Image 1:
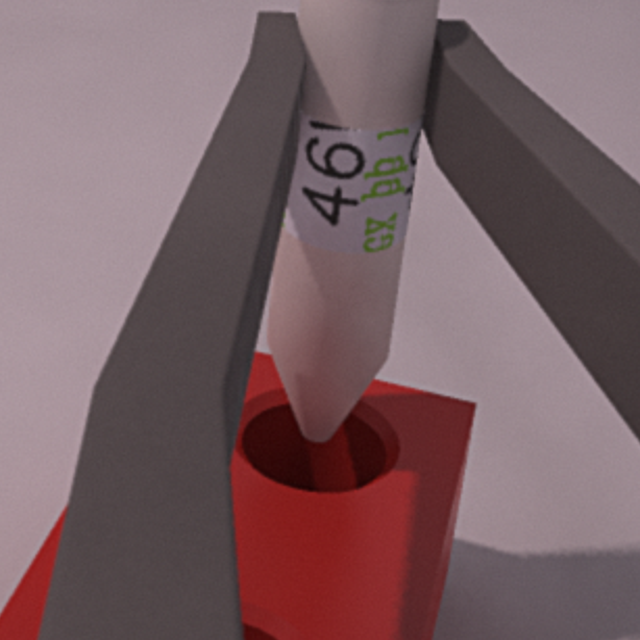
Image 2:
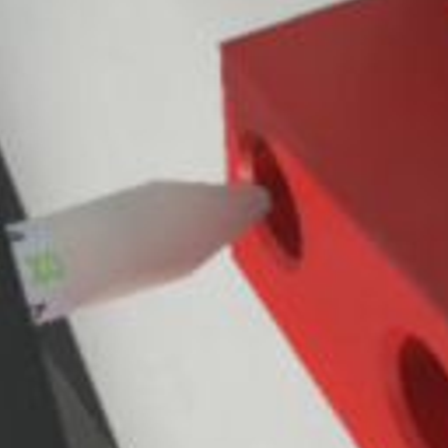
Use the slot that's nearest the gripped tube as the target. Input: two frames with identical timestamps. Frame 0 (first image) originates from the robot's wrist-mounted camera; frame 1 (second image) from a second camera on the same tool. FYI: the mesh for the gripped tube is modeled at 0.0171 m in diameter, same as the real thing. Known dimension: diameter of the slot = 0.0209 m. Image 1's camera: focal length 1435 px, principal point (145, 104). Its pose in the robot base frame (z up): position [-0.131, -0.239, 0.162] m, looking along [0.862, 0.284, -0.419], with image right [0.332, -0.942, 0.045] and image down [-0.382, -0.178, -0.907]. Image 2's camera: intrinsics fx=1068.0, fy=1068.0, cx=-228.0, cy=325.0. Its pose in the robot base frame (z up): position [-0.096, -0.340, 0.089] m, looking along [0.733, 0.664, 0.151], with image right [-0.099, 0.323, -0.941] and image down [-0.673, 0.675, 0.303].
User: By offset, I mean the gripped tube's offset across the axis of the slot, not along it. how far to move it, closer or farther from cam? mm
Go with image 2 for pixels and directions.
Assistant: closer, 0.6 mm
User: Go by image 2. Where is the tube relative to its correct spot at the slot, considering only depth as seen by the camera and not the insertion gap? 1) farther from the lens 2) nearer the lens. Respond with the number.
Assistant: 1
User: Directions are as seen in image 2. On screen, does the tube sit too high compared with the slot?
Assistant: Yes
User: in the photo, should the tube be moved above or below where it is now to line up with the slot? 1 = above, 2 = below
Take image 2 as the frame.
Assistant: 2
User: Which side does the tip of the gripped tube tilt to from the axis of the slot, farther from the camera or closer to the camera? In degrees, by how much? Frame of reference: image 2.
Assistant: 0°
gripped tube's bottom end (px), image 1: (316, 432)
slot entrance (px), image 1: (314, 437)
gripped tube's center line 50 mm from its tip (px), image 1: (354, 120)
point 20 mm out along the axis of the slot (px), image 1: (328, 319)
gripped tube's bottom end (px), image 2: (264, 199)
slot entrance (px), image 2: (268, 202)
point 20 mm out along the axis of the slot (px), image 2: (146, 240)
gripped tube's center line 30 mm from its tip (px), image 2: (84, 255)
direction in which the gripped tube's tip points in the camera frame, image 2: [0.94, -0.30, -0.15]
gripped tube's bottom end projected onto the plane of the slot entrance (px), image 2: (265, 198)
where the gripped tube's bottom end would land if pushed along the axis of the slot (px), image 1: (316, 433)
